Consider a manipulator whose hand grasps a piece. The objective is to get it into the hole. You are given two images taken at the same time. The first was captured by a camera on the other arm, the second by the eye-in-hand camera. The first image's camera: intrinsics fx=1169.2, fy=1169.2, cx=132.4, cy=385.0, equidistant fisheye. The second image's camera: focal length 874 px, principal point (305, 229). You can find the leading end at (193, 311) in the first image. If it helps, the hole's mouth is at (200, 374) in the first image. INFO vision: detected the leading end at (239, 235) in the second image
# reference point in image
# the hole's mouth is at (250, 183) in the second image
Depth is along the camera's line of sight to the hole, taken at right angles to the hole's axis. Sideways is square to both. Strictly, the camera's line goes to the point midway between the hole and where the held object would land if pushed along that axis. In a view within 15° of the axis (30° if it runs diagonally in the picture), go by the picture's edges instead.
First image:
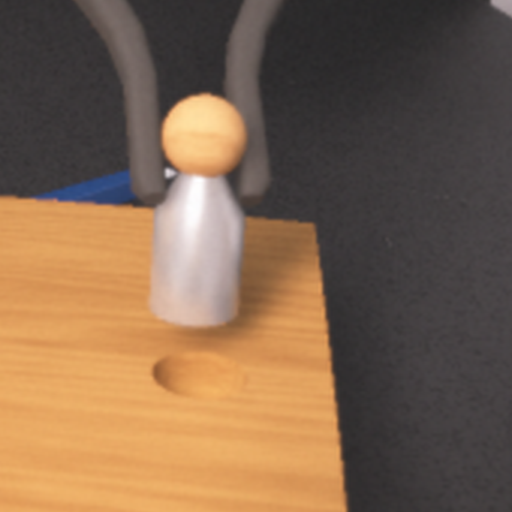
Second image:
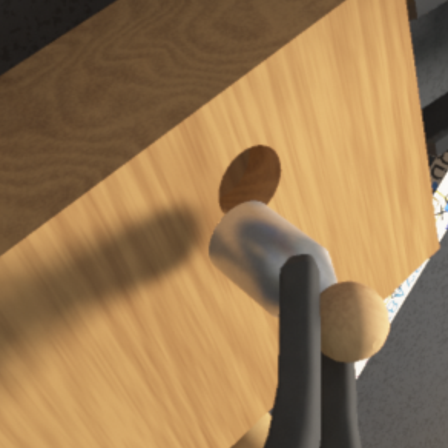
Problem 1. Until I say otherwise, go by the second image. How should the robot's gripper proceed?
Tilt the piece's rear end 3° toward the top of the picture, pivoting on its leading end. Move the piece 7.7 mm toward the top of the picture and 2.0 mm further from the camera. Then push it straight in.
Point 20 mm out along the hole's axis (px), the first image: (212, 235)
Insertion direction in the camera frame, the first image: [-0.05, 0.87, 0.49]
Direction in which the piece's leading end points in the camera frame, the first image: [-0.04, 0.90, 0.44]
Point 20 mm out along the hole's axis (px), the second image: (340, 238)
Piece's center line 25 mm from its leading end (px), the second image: (351, 323)
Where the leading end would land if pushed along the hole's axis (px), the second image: (217, 220)
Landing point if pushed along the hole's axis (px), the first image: (190, 346)
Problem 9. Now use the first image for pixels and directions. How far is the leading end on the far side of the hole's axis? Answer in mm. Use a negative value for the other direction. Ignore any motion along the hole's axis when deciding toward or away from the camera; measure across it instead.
7.7
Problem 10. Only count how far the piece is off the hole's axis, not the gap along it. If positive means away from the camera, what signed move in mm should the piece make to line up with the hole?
-7.7 mm
